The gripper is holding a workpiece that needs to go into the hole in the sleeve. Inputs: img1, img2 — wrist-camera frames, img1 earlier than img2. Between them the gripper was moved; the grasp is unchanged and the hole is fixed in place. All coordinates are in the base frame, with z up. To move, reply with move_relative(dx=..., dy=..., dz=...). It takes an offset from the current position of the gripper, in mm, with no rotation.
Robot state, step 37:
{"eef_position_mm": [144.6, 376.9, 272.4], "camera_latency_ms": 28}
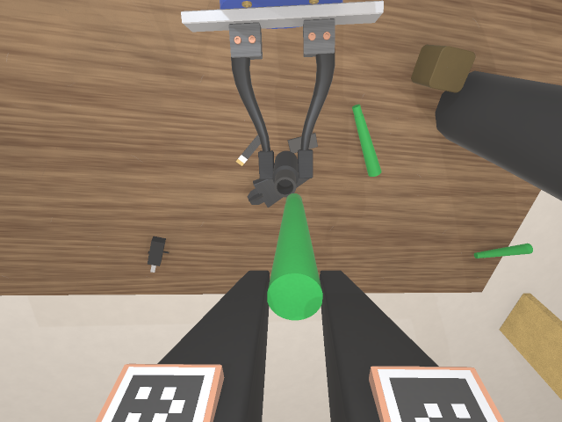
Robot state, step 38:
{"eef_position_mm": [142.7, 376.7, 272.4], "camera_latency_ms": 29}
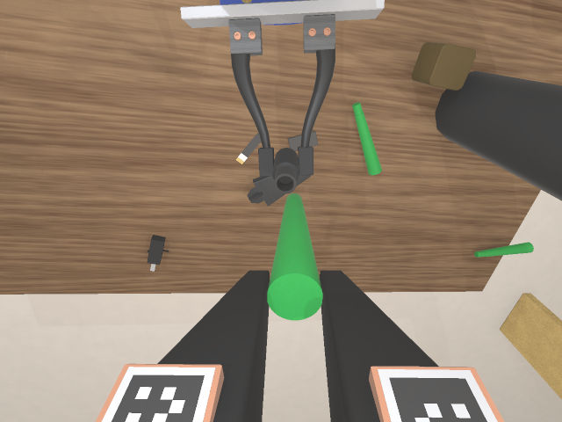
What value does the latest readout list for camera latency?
29 ms
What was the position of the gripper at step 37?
[144.6, 376.9, 272.4]
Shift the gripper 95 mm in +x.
move_relative(dx=95.0, dy=0.0, dz=0.0)
